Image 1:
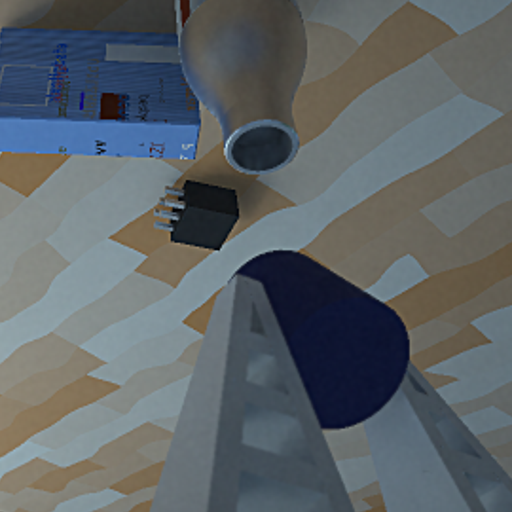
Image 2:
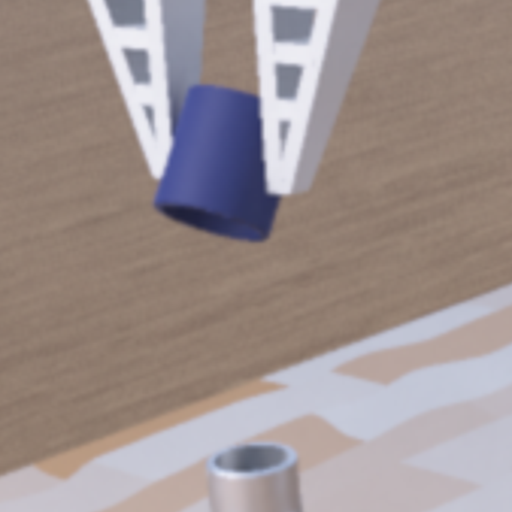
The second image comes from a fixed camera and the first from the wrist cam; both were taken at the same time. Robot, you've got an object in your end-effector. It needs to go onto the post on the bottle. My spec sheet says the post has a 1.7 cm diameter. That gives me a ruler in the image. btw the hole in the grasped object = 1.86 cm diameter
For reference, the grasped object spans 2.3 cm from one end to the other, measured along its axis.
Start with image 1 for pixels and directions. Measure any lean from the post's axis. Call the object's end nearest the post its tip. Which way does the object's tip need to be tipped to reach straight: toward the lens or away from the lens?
Toward the lens, by 26°.

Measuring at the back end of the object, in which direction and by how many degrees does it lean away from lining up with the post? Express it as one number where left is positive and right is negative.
-23°

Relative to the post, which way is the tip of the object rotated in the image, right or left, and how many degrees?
Left, 23 degrees

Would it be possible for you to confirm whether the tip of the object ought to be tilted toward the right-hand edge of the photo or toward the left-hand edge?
It ought to be tilted toward the right-hand edge.

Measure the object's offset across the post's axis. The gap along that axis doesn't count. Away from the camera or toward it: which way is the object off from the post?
toward

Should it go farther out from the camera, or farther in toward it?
Farther out from the camera, 2.8 mm.

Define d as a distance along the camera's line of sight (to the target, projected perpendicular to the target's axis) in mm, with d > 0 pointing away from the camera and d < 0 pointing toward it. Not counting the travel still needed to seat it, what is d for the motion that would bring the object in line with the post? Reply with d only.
2.8

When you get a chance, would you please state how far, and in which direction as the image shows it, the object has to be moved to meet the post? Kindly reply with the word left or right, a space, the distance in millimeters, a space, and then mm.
right 3.4 mm

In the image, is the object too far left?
Yes
